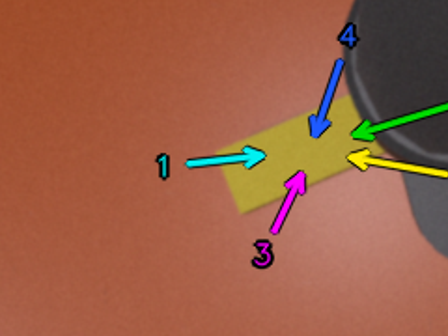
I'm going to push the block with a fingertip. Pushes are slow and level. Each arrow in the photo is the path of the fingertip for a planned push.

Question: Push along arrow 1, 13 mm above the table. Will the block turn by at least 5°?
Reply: No
